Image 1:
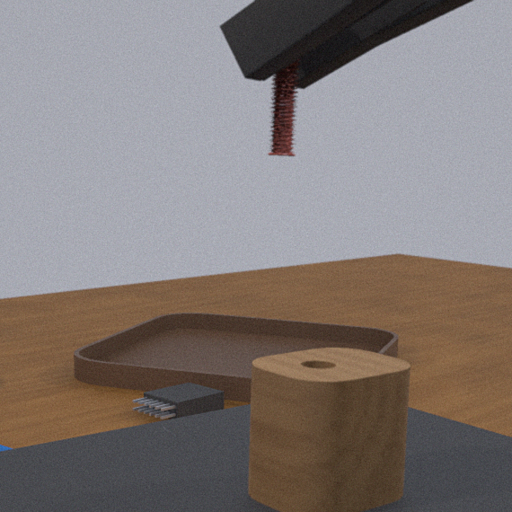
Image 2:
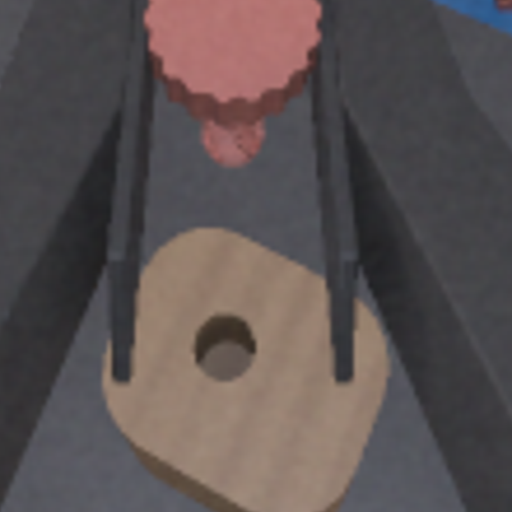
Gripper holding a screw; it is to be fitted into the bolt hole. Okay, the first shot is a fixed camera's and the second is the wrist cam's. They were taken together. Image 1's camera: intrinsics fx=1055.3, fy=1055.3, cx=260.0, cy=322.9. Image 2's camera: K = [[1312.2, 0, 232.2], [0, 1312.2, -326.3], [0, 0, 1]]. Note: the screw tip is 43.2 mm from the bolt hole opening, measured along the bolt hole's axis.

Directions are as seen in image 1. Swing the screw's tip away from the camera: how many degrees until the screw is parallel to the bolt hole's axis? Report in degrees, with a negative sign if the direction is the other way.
+1.1
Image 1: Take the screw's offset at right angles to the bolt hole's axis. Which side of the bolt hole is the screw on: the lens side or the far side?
the far side
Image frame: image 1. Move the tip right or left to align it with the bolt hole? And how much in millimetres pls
Right, 9.4 mm
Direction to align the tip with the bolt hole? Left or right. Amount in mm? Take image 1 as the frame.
Right, 9.4 mm
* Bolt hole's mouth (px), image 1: (318, 364)
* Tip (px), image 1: (281, 155)
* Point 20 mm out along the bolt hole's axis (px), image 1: (322, 270)
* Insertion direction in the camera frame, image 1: [-0.03, 0.98, 0.18]
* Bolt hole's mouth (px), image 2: (224, 346)
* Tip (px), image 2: (232, 137)
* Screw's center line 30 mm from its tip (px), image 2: (233, 16)
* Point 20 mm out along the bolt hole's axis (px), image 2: (219, 308)
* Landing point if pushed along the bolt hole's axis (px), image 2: (240, 251)
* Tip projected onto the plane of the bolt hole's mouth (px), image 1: (274, 357)
